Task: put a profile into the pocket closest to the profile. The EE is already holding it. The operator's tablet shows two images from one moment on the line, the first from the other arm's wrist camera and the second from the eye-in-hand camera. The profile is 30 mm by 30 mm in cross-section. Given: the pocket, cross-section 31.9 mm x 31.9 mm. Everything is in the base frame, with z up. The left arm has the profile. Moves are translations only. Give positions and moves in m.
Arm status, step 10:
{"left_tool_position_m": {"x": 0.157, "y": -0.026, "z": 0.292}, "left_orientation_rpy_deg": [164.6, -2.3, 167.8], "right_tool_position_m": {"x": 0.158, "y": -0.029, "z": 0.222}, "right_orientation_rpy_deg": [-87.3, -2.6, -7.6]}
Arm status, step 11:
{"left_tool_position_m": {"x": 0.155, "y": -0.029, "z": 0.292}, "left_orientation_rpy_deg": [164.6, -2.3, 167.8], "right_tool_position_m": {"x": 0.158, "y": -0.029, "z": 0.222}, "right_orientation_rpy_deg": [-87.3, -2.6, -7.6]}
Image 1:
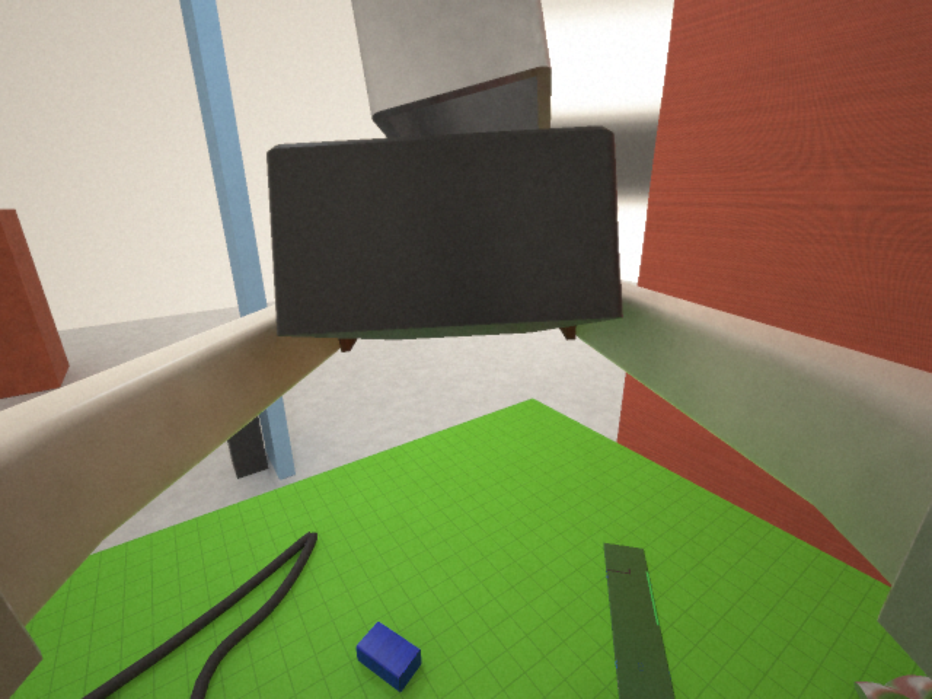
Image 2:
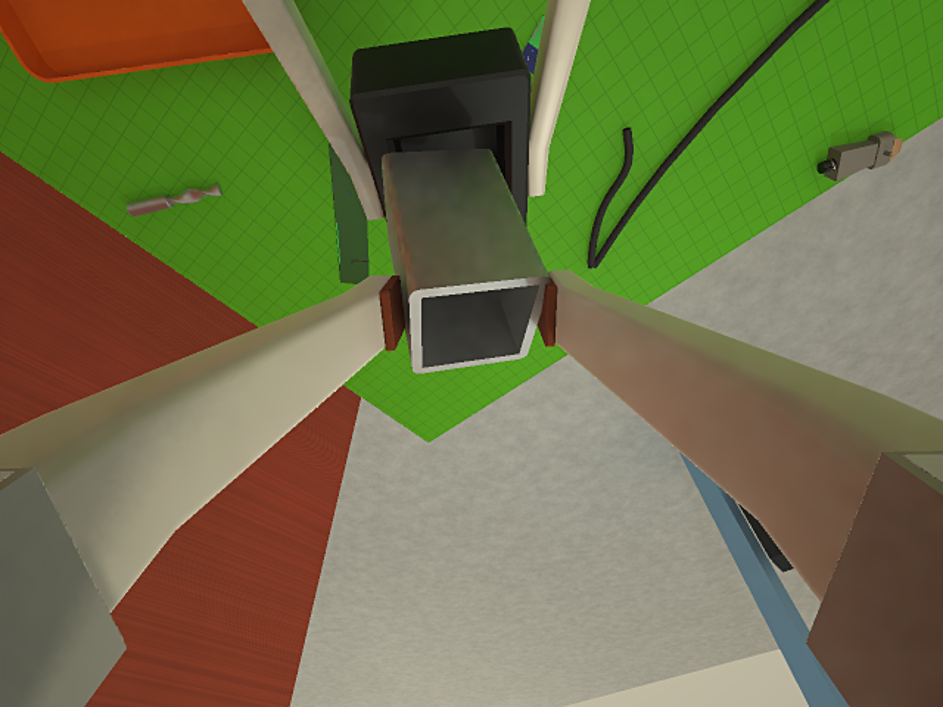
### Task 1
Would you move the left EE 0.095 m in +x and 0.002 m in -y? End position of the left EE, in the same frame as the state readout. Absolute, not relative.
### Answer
{"x": 0.250, "y": -0.031, "z": 0.292}
